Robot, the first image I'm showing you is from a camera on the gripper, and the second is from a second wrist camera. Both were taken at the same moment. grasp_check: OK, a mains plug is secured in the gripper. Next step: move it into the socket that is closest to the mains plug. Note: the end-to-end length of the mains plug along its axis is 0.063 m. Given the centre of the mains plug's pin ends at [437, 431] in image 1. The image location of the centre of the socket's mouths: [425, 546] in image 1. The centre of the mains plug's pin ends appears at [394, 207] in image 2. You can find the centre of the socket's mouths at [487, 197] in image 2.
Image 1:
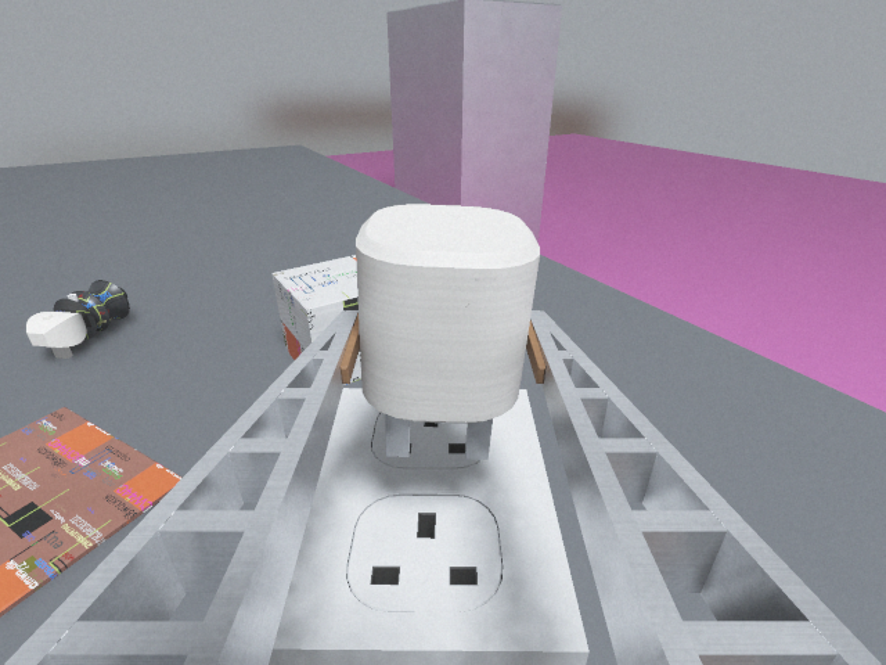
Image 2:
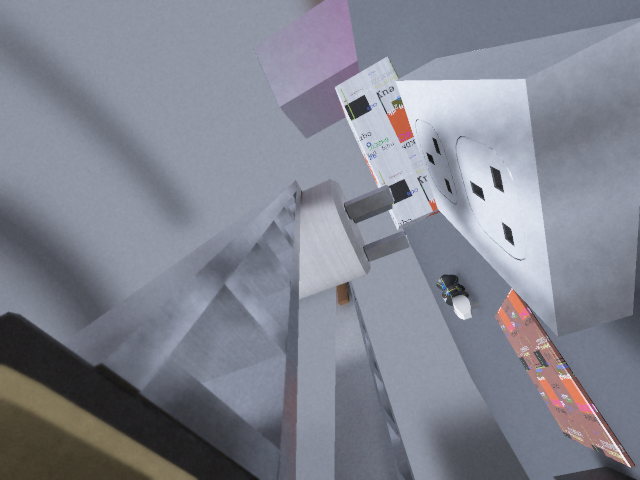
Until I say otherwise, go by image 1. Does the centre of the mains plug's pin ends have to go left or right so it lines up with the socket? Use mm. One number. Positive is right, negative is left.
-4.1
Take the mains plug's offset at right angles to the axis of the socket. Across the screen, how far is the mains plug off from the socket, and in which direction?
4.1 mm to the right
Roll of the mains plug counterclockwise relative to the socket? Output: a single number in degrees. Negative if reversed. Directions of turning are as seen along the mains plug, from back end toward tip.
0.5
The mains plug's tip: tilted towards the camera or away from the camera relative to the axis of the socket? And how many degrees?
away, 0.1 degrees
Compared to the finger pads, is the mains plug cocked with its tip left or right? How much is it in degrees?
left, 2.6 degrees
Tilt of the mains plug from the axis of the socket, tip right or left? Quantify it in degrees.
left, 2.6 degrees
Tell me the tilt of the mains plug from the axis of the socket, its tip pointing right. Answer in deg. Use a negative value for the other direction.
-2.6
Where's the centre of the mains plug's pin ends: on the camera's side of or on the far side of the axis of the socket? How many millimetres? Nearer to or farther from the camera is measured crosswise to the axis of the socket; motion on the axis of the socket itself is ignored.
far side, 16.3 mm
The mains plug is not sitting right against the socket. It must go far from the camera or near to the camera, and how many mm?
Near to the camera, by 16.3 mm.
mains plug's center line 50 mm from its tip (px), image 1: [445, 276]
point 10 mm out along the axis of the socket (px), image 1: [425, 523]
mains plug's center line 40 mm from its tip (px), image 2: [310, 241]
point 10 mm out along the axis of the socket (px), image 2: [459, 209]
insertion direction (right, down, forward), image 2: [0.89, -0.40, -0.23]
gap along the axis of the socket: 30.2 mm
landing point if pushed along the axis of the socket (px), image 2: [464, 175]
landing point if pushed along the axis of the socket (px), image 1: [438, 502]
